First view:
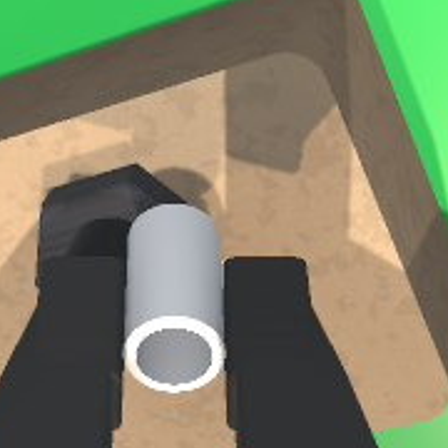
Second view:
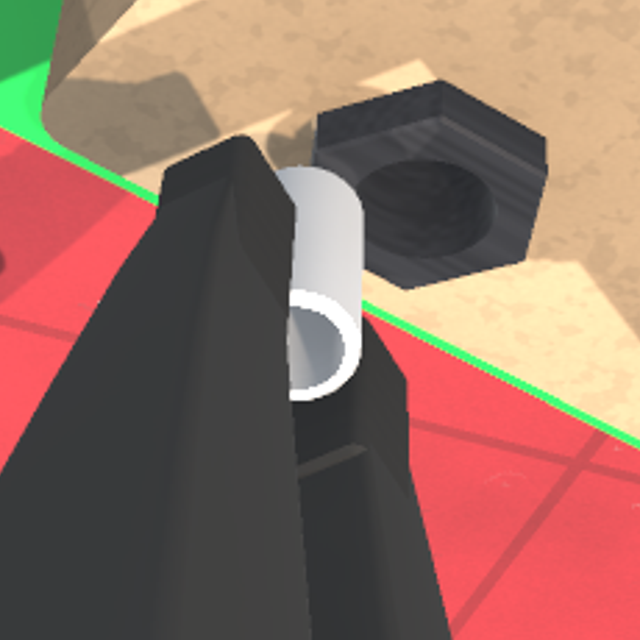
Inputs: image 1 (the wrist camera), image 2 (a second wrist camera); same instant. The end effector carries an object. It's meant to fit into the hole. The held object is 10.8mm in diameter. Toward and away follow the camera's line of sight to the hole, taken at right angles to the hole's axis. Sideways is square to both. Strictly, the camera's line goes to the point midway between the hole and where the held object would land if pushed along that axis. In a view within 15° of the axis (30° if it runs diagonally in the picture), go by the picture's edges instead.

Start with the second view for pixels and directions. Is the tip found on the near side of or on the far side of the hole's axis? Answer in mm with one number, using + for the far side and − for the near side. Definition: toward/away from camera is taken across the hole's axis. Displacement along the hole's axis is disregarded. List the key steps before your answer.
The second view: tip at (302, 218), hole at (422, 210)
The first view: tip at (174, 240), hole at (116, 265)
Let g be the gap along the axis, d the offset away from the second view's camera, and s the offset to the right in the second view
s ≈ -10.8 mm
In the second view it looks 1.0 mm out along the axis: 0.74 g + 0.67 d + 0.03 s = 1.0
In the first view it looks 4.5 mm across the axis (right is positive): -1.0 d - 0.09 s = 4.5
Solving: g = 5.0 mm, d = -3.5 mm
So: -3.5

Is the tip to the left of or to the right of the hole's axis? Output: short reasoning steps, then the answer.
Tip at (302, 218), hole at (422, 210)
Gap along the axis ≈ 4.8 mm
Pushed straight in, it lands at (305, 178)
Its miss has a component of 118.2 px left
Scale that way ≈ 10.98 px/mm
Offset = 118.2 / 10.98 = 10.8 mm
So: Left

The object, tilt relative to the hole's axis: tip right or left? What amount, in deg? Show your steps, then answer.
Tip at (302, 218)
10 mm back along its center line: (298, 281)
If it were straight, that would be at (296, 306)
The difference has a component of 1.5 px right
At about 11.74 px/mm, that's 1.5 / 11.74 = 0.1 mm
Its tail end leans asin(0.1 / 10) = 1° that way, so its tip points left
So: 1 degree left

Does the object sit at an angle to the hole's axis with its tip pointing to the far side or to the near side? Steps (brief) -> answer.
Tip at (302, 218)
10 mm back along its center line: (298, 281)
If it were straight, that would be at (296, 306)
The difference has a component of 21.3 px to the near side
At about 7.53 px/mm, that's 21.3 / 7.53 = 2.8 mm
Its tail end leans asin(2.8 / 10) = 16° that way, so its tip points to the far side
So: Far side
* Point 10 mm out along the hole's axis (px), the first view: (93, 307)
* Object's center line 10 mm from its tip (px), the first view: (174, 295)
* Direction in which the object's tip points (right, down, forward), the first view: [0.00, -0.54, 0.84]
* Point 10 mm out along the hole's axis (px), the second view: (421, 294)
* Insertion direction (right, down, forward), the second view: [0.05, -0.69, 0.72]
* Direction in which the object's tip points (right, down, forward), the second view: [0.03, -0.46, 0.89]
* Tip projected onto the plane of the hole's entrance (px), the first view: (183, 221)

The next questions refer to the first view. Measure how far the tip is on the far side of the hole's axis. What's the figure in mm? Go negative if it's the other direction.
-10.3

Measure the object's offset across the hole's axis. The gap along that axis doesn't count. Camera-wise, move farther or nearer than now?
Farther
